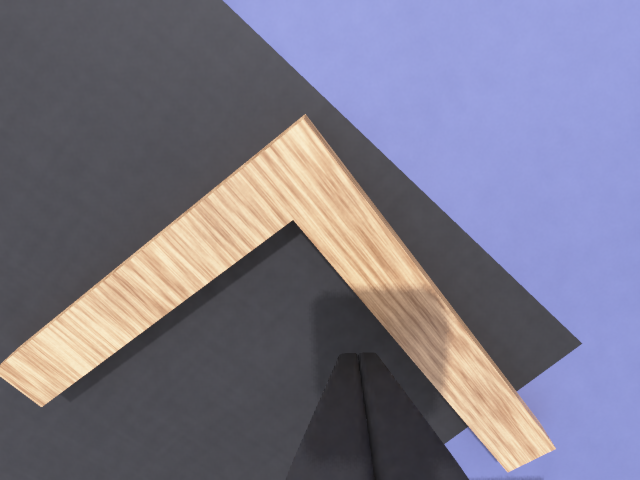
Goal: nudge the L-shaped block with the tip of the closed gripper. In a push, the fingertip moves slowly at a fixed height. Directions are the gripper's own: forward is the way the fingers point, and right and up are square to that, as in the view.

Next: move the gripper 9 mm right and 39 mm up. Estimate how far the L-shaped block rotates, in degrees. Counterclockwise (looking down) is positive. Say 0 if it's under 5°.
16

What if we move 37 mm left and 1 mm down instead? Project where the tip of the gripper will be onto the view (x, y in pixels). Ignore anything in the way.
(248, 367)
